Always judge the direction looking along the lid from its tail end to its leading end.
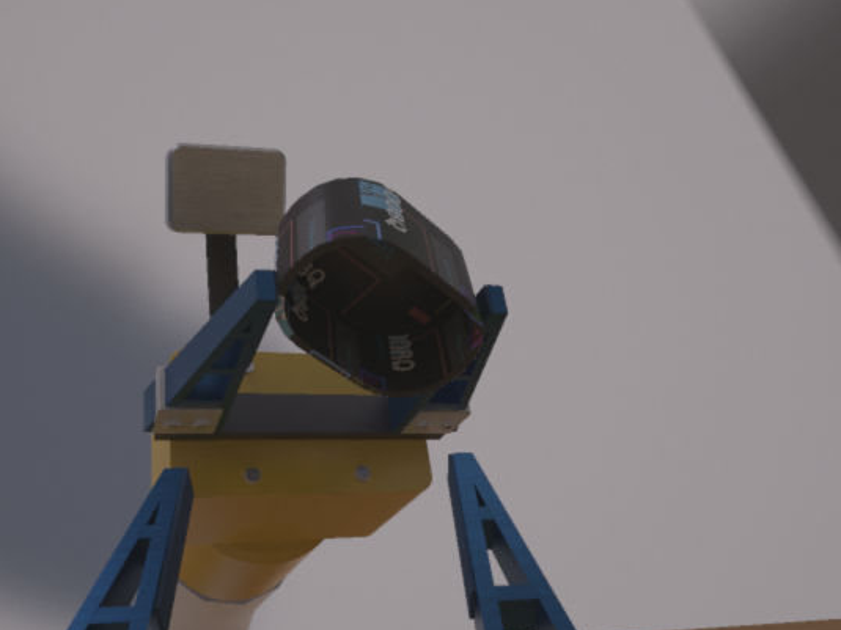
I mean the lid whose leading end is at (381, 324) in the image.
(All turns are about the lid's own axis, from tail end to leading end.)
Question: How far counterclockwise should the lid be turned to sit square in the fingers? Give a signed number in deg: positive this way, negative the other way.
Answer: -30
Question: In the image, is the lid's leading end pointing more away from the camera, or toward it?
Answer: toward
